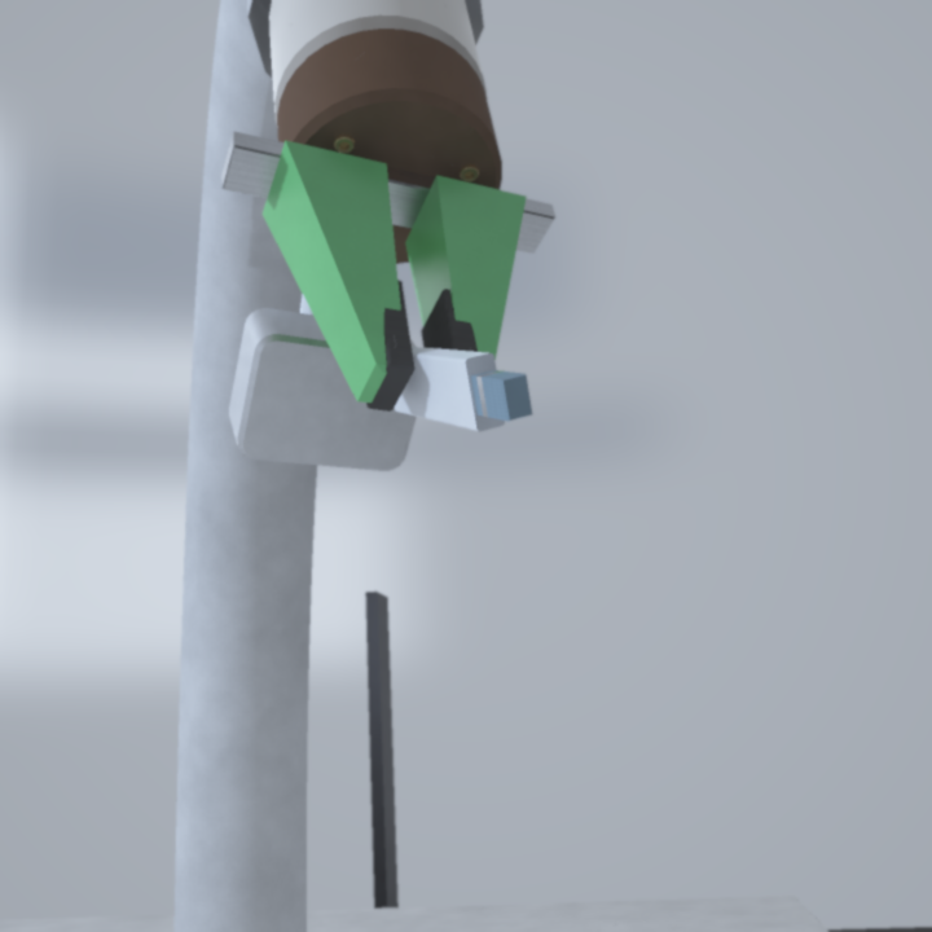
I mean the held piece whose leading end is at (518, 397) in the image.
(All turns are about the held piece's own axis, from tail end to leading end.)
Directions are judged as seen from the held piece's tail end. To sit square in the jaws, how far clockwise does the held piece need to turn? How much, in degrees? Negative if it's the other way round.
-20
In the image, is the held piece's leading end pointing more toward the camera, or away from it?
Toward
